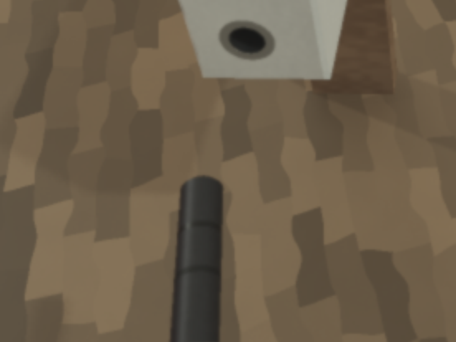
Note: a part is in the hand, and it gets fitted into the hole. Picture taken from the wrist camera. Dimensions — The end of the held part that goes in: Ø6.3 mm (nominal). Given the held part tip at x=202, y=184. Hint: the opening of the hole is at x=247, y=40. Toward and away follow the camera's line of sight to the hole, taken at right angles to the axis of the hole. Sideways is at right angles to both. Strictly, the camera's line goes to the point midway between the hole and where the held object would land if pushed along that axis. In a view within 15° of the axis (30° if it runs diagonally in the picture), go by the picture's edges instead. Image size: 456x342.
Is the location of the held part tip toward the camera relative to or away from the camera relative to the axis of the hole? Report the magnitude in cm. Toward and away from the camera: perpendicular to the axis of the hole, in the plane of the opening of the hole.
toward, 0.05 cm

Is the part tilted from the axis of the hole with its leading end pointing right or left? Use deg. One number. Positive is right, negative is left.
-12

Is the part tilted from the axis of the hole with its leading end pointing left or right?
left

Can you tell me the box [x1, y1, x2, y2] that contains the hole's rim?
[228, 27, 265, 53]

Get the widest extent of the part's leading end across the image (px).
30 px

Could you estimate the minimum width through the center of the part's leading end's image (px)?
17 px

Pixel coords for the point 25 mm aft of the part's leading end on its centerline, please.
x=195, y=332

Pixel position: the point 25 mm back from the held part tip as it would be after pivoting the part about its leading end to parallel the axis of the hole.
x=152, y=336

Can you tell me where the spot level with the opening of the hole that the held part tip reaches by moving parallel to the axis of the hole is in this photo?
x=249, y=39
